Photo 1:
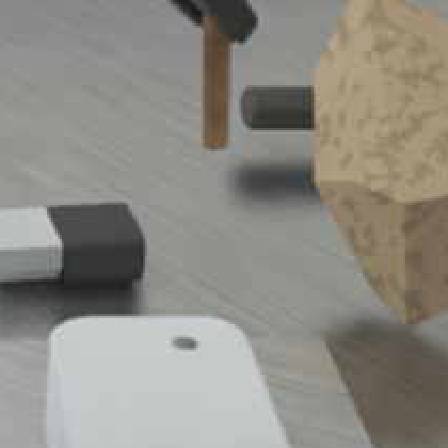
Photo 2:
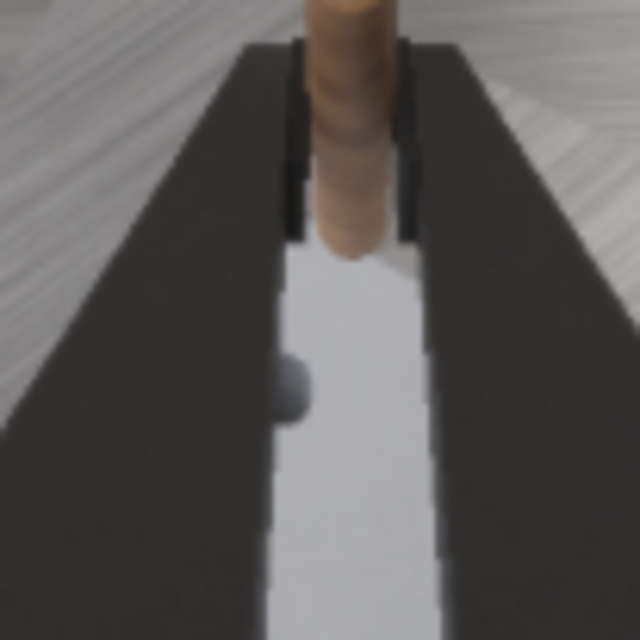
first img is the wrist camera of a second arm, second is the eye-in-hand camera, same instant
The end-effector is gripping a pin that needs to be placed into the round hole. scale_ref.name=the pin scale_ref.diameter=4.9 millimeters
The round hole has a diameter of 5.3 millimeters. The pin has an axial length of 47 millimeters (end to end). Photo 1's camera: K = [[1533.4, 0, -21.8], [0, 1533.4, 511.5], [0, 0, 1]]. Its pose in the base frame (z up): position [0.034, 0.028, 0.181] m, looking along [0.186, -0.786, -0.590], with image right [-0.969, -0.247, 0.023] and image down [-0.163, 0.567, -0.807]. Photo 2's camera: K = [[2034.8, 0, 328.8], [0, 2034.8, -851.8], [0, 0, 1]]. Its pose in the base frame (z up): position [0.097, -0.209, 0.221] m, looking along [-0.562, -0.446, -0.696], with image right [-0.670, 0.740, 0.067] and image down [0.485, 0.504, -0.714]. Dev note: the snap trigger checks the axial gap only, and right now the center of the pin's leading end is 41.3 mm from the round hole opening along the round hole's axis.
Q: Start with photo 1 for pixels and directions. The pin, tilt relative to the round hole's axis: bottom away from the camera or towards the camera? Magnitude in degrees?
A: towards, 1.2°
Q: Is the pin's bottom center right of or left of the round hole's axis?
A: right
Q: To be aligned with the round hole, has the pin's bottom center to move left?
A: yes
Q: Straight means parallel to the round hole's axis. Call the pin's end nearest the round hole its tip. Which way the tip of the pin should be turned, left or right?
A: It should be turned to the left.
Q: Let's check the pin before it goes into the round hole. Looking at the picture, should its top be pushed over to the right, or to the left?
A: Right
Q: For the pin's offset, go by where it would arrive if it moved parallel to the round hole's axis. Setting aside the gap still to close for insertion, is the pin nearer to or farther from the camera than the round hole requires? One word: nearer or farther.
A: nearer
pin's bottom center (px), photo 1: (215, 146)
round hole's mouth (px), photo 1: (185, 342)
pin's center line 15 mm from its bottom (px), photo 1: (216, 62)
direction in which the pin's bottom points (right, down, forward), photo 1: [0.07, 0.83, 0.56]
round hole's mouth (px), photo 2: (282, 388)
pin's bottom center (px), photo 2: (352, 221)
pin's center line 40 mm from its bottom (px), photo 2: (351, 10)
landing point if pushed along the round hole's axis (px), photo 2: (313, 397)
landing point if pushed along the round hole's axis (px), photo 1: (190, 349)
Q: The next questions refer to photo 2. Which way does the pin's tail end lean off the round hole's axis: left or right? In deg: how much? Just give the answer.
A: left, 4.4°
